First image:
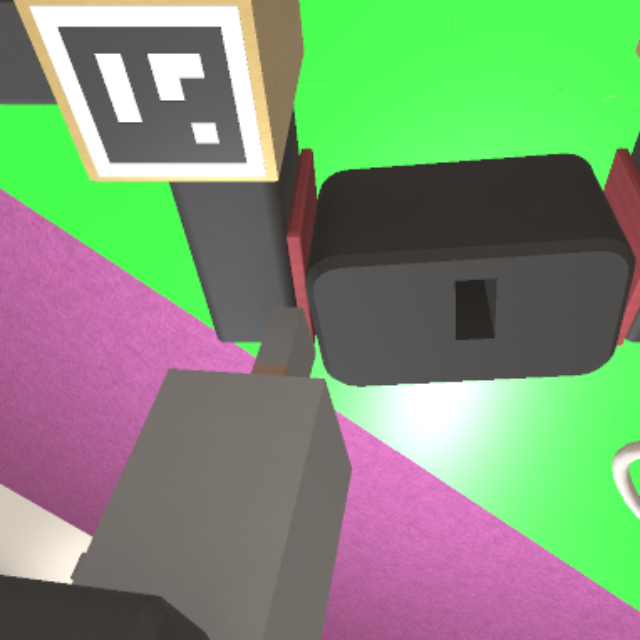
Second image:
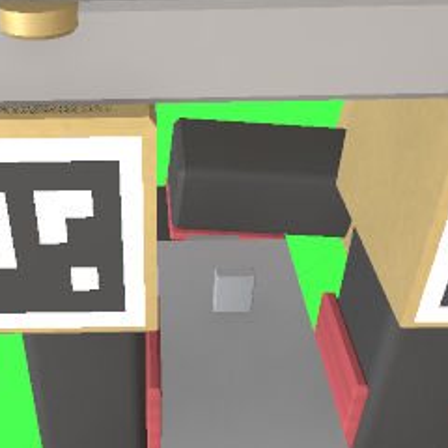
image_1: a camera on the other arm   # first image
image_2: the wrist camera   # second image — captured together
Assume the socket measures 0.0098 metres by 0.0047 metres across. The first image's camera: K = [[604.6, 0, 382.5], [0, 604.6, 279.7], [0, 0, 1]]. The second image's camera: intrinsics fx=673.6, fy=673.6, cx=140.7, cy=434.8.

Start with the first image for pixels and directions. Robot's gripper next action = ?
Tilt the held part's back end 8 degrees right and 7 degrees closer to the camera, pivoting on its tip. Shift the held part 21.4 mm right and 2.5 mm closer to the camera. Then guide it straight in.
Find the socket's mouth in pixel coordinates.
(475, 310)
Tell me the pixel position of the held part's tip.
(296, 329)
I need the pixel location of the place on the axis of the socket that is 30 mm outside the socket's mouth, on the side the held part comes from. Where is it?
(515, 567)
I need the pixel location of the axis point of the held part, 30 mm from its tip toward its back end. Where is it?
(215, 599)
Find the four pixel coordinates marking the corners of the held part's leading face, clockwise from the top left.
(275, 306), (303, 307), (315, 350), (290, 348)
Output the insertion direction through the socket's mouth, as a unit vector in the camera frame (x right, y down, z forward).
[0.01, -0.66, 0.75]
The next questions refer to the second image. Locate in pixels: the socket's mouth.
(205, 334)
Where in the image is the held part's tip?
(211, 244)
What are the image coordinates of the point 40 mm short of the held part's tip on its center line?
(235, 410)
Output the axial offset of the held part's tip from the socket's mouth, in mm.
0.8 mm
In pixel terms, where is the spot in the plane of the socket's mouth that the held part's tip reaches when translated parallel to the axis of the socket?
(211, 241)
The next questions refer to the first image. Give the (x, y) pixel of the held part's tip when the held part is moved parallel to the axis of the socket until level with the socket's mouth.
(297, 324)
